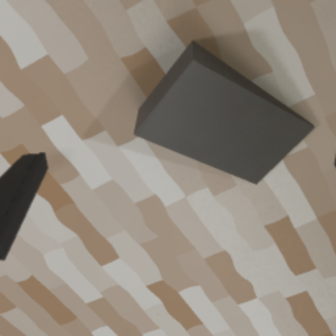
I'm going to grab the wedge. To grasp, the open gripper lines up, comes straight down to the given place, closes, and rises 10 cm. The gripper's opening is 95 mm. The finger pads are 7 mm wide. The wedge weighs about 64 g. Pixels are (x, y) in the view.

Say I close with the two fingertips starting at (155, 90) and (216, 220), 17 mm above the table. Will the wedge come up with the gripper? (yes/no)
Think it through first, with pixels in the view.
Way in: clear.
The fingers overlap it by 10 mm from their tips.
They meet a corner or a slope.
That's too steep for friction to hold.
Answer: no
